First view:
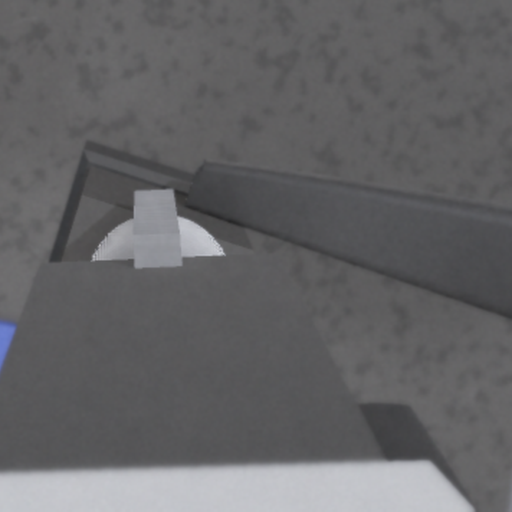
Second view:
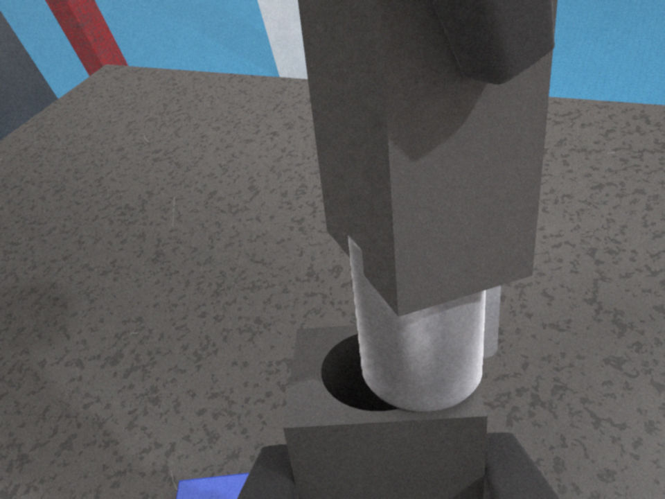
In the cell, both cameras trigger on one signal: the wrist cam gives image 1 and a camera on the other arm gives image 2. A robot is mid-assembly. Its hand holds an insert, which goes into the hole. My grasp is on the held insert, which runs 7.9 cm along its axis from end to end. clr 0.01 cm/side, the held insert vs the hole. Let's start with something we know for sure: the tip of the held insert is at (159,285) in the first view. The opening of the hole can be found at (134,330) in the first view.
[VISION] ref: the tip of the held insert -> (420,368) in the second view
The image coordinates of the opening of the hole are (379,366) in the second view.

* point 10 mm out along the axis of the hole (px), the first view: (133,365)
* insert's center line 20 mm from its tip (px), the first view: (163,353)
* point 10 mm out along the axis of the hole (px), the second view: (373,303)
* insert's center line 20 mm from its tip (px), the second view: (416,227)
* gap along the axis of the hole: 0.2 mm
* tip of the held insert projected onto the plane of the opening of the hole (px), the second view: (420,369)
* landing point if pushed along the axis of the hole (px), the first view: (159,285)
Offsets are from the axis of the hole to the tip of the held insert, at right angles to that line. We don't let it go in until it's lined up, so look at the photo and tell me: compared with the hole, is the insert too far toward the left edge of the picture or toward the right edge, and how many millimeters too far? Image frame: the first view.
Toward the right edge, 2.7 mm
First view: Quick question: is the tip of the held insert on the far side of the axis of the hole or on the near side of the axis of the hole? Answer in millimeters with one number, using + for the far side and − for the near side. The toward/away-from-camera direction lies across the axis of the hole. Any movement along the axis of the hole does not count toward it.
-4.7
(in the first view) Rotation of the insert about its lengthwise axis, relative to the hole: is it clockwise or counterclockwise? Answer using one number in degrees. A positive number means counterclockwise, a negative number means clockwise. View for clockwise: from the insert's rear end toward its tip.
21
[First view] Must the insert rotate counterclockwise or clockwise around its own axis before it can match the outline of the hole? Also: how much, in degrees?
21 deg clockwise
